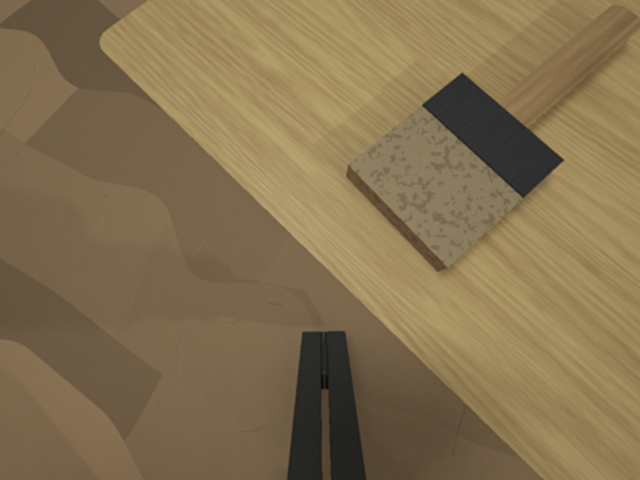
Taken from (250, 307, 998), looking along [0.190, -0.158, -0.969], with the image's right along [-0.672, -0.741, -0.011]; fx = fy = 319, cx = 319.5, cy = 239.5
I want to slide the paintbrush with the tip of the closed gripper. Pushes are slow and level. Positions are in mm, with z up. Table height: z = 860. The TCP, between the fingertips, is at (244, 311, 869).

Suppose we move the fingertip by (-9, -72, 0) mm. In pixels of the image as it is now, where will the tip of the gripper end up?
(465, 234)

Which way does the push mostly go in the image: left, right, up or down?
right

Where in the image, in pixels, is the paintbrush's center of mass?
(490, 134)

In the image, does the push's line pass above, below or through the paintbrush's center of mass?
Below it

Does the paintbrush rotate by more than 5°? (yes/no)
yes

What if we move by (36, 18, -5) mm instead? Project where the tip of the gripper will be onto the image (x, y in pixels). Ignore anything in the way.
(233, 300)

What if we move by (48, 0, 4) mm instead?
(245, 247)

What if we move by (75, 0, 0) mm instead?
(207, 205)

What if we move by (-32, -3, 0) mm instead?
(387, 401)
